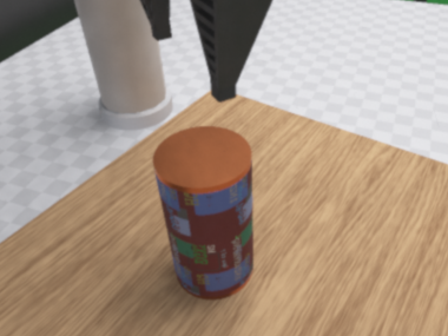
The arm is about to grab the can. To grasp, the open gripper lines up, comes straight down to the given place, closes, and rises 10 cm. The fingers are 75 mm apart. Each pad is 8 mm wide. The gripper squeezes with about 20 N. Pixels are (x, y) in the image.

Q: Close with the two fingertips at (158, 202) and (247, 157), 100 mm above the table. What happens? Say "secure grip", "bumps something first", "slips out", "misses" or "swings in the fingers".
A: secure grip
